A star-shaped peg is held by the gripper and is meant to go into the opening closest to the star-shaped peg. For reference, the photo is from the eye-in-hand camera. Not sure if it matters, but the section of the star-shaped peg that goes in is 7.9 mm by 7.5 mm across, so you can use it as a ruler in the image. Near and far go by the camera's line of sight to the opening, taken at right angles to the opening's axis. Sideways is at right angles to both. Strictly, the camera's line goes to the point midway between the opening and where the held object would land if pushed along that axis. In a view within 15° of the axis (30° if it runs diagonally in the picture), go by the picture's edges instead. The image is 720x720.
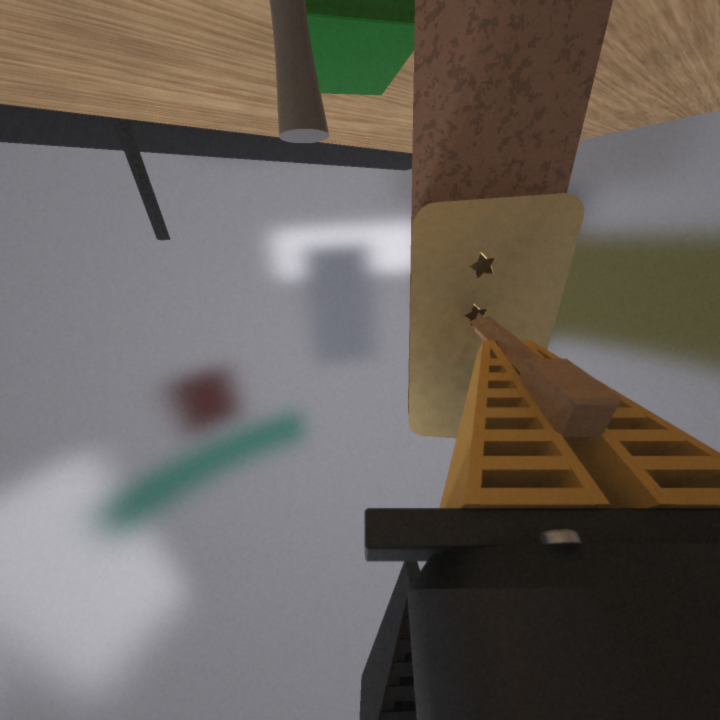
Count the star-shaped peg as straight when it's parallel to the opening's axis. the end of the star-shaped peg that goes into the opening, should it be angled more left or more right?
right
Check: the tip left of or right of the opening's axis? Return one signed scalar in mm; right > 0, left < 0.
0
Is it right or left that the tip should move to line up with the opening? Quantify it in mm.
0 mm
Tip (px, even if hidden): (479, 321)
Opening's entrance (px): (476, 315)
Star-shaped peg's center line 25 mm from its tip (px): (508, 347)
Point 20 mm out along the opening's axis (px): (487, 333)
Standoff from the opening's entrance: 8 mm
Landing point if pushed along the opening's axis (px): (475, 315)
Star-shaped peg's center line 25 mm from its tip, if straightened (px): (494, 347)
